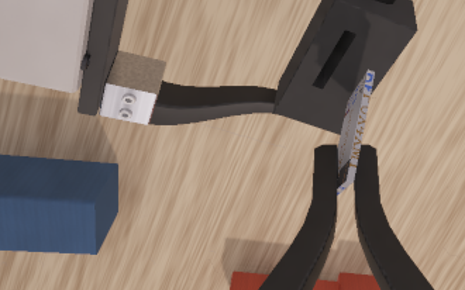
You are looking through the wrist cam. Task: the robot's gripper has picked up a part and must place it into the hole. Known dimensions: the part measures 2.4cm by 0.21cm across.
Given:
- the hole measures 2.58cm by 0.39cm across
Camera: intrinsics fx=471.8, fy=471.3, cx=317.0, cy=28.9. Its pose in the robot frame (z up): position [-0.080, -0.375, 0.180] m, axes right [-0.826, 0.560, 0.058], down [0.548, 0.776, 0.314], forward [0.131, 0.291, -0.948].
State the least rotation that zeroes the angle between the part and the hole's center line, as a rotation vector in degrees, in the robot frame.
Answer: [11, -19, 1]
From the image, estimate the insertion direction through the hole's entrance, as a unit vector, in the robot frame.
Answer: [-0.29, -0.21, -0.94]
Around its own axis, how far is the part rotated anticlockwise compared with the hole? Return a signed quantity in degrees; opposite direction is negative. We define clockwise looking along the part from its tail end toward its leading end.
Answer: 9
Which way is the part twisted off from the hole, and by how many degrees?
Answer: Counterclockwise, 9°
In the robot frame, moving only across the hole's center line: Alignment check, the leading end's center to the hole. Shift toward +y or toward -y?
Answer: -y
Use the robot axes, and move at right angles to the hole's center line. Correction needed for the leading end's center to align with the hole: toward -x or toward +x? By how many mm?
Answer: +x, 5.0 mm
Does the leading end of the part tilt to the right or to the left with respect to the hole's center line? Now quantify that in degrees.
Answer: Right, 10 deg
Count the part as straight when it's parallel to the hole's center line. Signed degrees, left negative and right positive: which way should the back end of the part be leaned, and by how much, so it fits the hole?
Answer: +10°
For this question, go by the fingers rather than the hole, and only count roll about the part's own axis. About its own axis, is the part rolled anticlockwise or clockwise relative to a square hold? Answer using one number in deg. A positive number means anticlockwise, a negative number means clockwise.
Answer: -14
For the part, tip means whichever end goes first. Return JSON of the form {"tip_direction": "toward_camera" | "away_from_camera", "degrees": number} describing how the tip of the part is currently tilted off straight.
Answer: {"tip_direction": "toward_camera", "degrees": 19}
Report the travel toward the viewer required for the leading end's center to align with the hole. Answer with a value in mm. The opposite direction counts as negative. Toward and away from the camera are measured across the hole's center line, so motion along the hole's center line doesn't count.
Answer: 4.3
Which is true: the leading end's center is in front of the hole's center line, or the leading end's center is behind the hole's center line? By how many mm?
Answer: Behind, 4.3 mm
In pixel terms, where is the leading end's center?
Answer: (360, 86)
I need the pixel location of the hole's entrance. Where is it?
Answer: (333, 61)
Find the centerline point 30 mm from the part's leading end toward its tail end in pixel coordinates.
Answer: (340, 183)
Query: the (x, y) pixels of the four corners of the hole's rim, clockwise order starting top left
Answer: (345, 29), (356, 34), (322, 89), (311, 85)
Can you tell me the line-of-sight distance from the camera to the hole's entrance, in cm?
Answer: 14.8 cm
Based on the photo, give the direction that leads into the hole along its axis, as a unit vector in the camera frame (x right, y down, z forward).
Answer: [0.07, -0.61, 0.79]
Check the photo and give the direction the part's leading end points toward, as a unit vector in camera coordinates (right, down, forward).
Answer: [0.23, -0.82, 0.52]
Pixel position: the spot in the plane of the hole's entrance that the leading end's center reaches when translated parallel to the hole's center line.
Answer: (360, 72)
